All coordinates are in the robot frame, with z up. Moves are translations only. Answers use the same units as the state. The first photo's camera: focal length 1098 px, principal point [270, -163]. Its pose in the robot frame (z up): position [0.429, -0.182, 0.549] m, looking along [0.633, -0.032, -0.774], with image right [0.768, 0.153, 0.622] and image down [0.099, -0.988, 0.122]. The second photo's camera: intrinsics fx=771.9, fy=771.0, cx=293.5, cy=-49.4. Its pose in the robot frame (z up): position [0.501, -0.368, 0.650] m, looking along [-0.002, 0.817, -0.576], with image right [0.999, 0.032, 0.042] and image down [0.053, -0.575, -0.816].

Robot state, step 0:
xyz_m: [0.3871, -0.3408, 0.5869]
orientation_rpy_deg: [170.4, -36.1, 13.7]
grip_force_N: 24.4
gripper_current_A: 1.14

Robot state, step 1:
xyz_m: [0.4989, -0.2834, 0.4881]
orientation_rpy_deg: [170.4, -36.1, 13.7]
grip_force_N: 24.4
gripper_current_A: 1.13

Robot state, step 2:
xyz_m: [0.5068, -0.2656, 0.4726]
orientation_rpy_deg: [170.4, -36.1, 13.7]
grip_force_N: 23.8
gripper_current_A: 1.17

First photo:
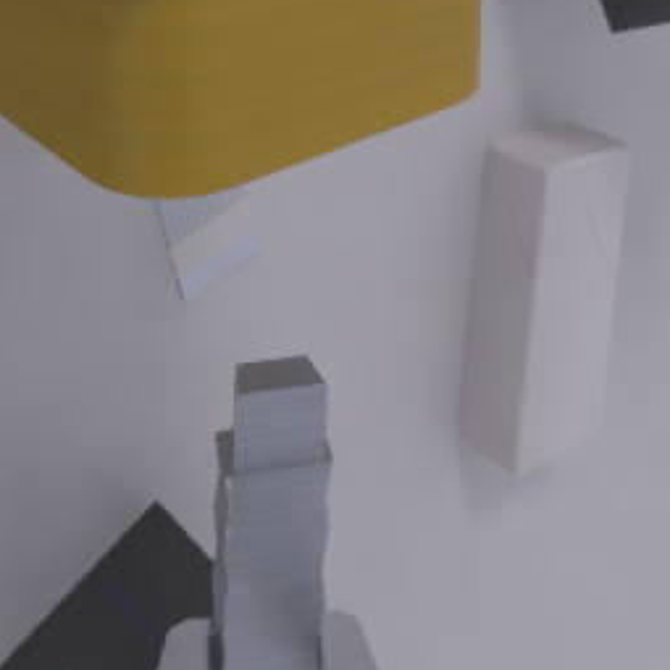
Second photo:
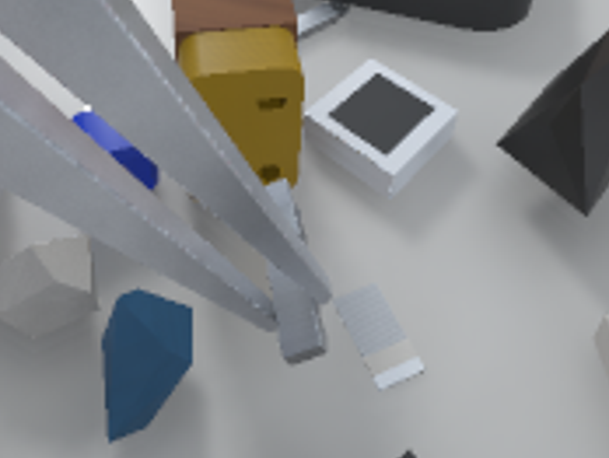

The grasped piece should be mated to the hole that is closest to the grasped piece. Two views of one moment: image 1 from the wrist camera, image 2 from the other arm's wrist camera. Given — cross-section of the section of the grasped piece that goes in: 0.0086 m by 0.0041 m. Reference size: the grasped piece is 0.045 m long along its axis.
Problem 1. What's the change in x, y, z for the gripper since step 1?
[0.0079, 0.0178, -0.0155]
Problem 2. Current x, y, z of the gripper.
[0.5068, -0.2656, 0.4726]
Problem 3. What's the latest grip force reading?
23.8 N
